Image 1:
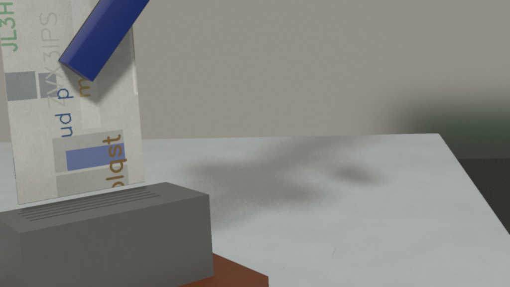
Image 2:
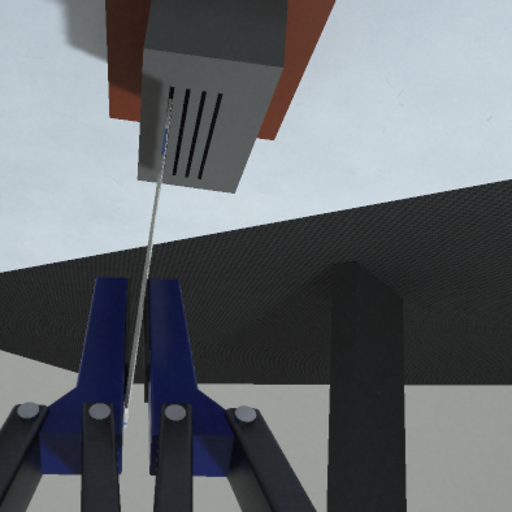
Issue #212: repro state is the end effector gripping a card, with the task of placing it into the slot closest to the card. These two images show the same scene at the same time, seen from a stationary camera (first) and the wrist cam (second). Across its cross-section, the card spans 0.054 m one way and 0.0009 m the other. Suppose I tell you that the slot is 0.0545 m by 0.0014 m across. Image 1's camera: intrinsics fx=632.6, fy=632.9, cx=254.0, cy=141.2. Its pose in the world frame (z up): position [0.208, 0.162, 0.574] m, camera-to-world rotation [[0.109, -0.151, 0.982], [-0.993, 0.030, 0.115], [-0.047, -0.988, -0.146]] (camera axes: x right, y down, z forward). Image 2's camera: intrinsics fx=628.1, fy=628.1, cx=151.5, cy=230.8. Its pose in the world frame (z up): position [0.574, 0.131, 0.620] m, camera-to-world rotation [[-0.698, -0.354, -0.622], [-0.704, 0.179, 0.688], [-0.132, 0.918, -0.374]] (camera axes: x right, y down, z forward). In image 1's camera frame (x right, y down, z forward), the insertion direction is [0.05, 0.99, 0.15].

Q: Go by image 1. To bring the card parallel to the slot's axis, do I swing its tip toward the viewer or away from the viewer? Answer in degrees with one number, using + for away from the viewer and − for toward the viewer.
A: 0

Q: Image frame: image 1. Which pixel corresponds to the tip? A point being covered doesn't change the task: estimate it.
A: (85, 192)

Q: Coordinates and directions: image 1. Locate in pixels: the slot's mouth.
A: (85, 201)

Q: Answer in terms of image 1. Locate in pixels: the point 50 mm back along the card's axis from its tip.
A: (74, 70)

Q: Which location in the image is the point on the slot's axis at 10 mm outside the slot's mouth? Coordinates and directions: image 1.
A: (83, 177)

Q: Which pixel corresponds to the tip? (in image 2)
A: (165, 145)

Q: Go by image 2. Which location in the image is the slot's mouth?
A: (166, 135)

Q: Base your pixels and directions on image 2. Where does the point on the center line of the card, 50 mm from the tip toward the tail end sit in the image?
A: (143, 293)

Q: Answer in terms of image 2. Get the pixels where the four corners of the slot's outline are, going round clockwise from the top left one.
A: (169, 88), (174, 89), (163, 172), (159, 172)

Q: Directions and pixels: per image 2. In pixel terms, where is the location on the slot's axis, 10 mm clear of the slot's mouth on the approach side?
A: (162, 162)

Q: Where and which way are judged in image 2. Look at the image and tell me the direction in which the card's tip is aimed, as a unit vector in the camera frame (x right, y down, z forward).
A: [0.13, -0.92, 0.37]

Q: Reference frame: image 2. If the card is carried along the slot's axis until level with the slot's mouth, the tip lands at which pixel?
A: (166, 135)

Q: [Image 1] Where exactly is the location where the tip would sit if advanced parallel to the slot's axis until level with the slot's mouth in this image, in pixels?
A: (86, 201)

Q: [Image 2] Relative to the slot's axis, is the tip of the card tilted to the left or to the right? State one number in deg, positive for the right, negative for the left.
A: 0
